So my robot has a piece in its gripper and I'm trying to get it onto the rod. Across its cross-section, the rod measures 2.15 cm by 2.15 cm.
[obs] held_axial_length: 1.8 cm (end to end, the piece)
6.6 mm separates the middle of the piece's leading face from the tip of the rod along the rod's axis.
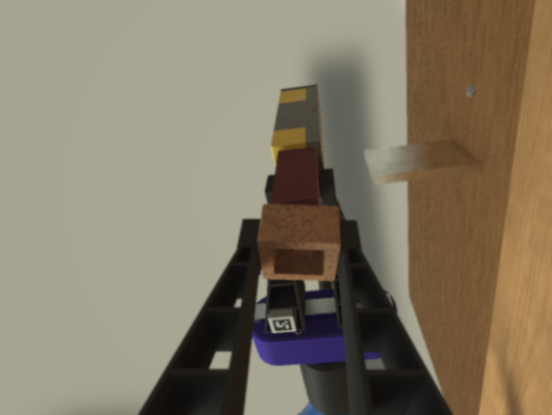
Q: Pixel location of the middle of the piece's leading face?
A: [300, 226]

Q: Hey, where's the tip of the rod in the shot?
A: [297, 218]

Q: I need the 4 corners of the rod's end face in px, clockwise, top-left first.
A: [270, 203], [317, 198], [322, 233], [278, 237]

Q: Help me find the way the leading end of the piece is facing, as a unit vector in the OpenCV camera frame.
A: [0.02, -0.76, 0.65]

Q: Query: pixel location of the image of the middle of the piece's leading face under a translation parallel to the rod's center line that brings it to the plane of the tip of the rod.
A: [300, 217]

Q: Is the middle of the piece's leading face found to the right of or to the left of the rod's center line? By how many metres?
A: Right, 0.002 m

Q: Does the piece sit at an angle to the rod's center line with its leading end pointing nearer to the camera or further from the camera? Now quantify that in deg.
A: Nearer, 14°

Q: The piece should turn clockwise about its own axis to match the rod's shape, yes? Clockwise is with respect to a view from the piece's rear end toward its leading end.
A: No

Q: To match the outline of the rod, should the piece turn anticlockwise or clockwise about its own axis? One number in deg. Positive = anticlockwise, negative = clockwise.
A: +9
